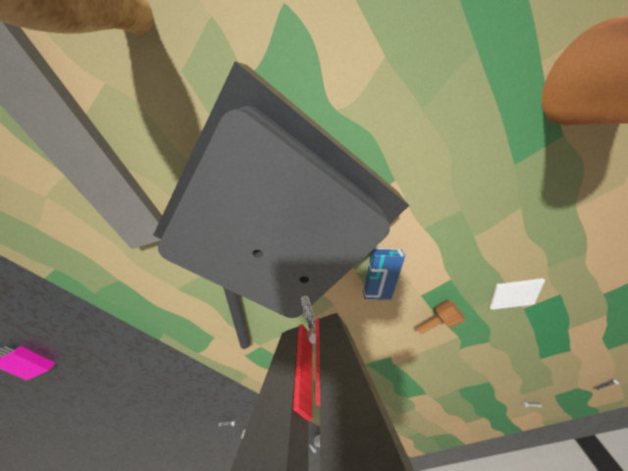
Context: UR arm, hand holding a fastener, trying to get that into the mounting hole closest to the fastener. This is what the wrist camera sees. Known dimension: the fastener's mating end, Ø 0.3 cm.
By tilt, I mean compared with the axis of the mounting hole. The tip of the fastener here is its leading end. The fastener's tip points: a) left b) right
a

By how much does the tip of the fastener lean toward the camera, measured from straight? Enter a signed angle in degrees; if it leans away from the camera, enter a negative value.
-7°

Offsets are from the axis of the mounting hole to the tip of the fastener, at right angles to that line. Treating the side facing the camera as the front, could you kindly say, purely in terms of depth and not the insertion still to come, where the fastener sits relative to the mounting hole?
In front of it

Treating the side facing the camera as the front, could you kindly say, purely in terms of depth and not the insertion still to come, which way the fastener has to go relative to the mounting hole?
Toward the back
